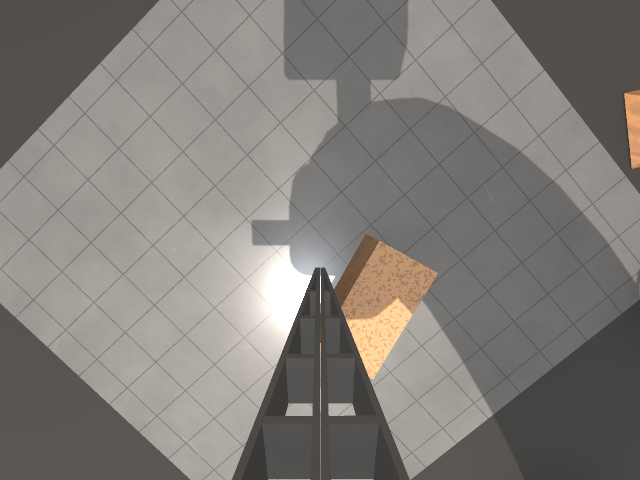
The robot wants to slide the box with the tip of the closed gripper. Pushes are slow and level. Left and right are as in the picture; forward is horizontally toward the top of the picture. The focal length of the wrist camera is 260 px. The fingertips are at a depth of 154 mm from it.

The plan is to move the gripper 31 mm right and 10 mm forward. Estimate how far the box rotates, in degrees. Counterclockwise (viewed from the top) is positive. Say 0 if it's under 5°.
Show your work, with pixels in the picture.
The push goes from (320, 279) to (372, 262).
In the picture, it goes mostly right.
The center of mass is at (368, 299).
The push's line passes above the center of mass.
Pushing right, above the center of mass, turns it clockwise.
Answer: -25

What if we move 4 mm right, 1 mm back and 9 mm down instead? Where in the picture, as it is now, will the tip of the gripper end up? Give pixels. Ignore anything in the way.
(327, 277)

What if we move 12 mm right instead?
(341, 279)

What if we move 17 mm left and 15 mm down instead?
(294, 273)

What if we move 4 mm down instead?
(319, 278)

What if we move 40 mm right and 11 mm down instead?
(382, 275)

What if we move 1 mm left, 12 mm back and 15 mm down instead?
(318, 292)
